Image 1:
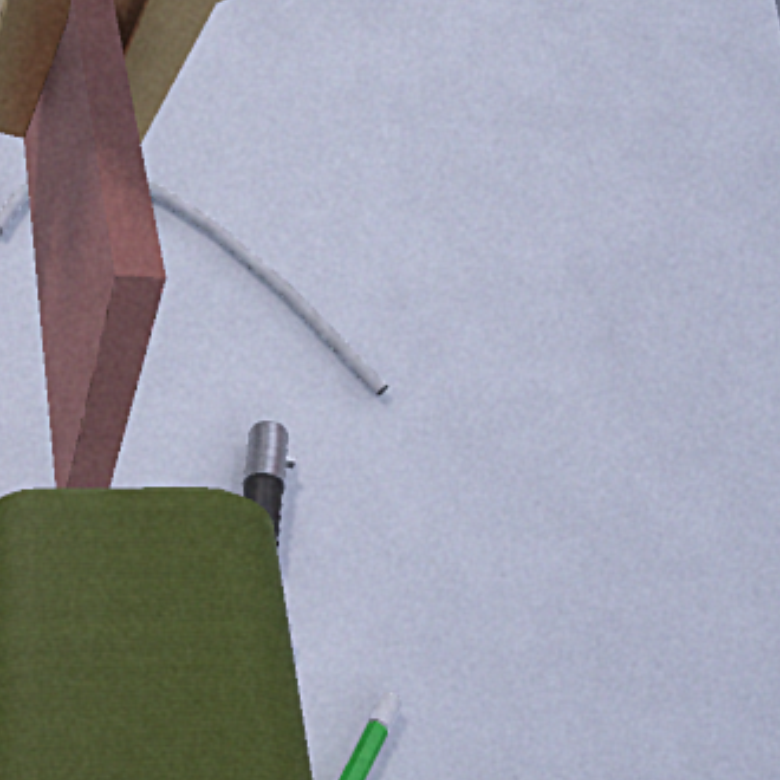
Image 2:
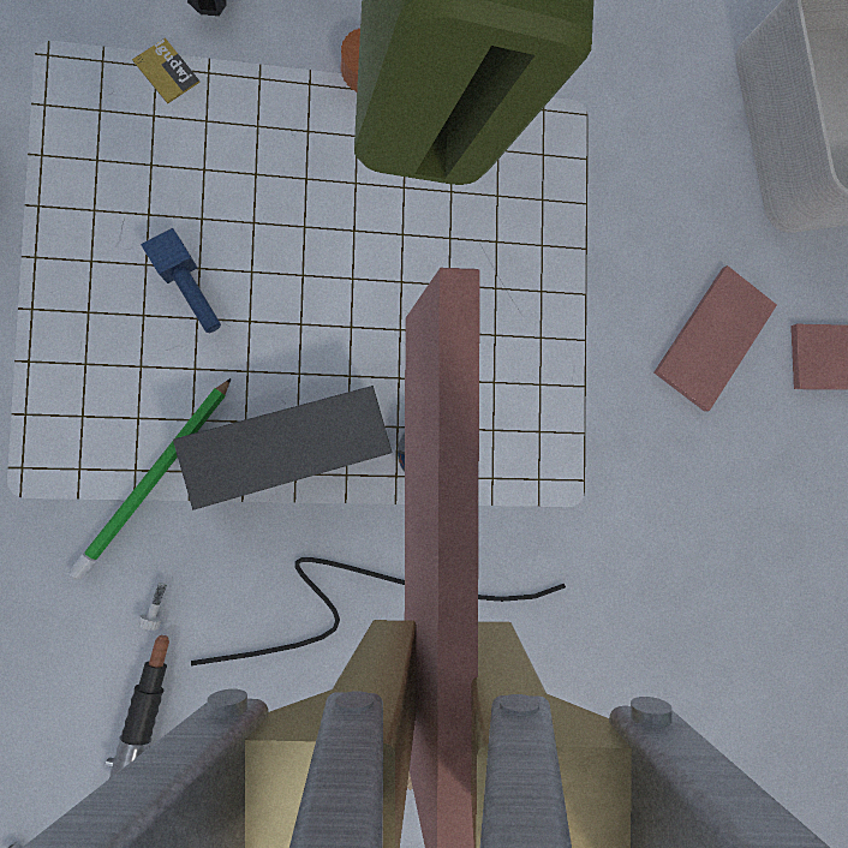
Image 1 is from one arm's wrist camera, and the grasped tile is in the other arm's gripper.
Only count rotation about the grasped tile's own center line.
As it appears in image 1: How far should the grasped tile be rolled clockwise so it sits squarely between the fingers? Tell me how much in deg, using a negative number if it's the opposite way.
10
